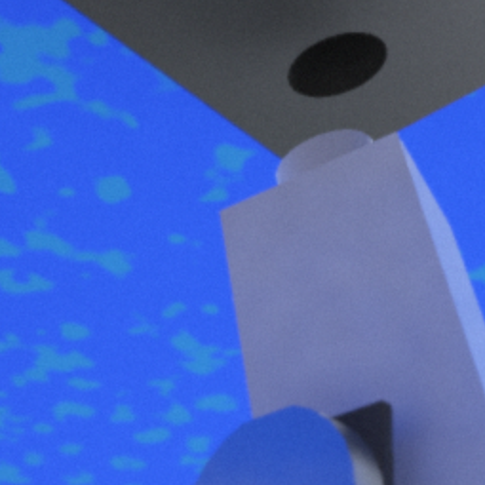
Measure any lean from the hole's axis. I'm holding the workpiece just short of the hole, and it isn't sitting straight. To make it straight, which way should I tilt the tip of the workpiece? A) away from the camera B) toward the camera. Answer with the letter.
B
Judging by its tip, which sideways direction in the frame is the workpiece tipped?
Left
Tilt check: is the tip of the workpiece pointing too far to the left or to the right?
left
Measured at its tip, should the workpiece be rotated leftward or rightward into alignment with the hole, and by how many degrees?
Rightward, 9°
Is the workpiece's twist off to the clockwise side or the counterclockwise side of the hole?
clockwise
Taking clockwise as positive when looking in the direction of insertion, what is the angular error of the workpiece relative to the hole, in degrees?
16°
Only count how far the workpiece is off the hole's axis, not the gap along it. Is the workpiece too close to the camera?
No.
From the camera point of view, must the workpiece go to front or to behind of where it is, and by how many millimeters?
To front, 1.7 mm
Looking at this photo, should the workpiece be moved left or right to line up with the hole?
It should be moved right.
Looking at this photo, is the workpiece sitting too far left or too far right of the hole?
It's sitting too far left.
